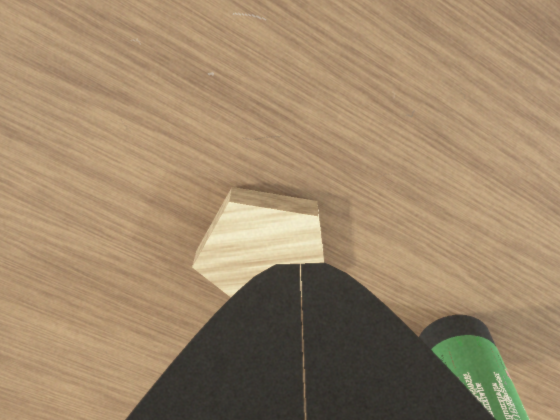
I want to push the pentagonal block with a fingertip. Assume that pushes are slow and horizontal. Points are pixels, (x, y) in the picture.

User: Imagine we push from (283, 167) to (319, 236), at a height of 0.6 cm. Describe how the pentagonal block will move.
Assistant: It slides, and turns clockwise by about 30° (seen from above).
